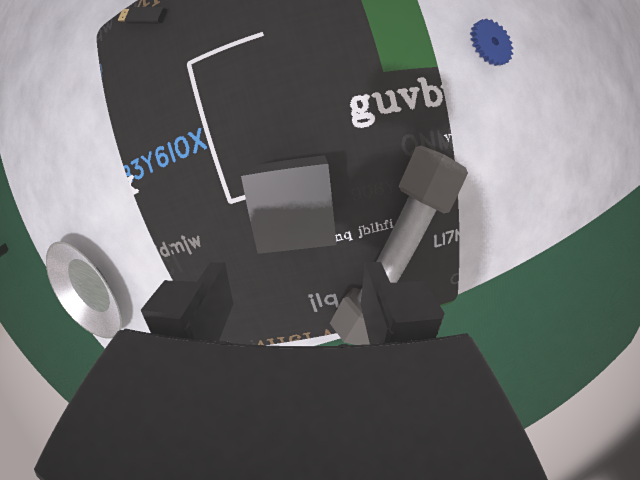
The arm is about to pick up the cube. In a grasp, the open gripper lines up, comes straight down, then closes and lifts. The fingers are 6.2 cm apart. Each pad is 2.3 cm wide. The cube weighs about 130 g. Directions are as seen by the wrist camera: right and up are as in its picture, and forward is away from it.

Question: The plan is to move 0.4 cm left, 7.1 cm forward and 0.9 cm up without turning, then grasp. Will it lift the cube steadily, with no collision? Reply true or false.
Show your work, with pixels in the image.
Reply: Open fingertips: (257, 254) and (341, 254)
Their height above the table: 3.4 cm
Way in: clear.
The fingers overlap it by 1.8 cm from their tips.
They meet a corner or a slope.
That's too steep for friction to hold.
Answer: false

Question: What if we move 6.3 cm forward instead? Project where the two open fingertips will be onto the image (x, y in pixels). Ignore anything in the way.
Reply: (260, 268) and (347, 268)

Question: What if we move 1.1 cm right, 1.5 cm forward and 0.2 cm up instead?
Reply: (259, 275) and (378, 274)

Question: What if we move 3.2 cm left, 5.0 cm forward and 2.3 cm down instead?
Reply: (212, 301) and (301, 304)

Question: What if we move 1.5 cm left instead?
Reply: (202, 281) and (329, 283)

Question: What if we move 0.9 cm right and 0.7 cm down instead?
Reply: (248, 298) and (380, 297)

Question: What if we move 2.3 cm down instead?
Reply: (232, 327) and (360, 329)

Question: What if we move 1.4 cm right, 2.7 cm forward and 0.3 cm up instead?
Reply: (269, 271) and (378, 270)

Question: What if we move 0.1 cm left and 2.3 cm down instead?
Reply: (230, 328) and (358, 330)
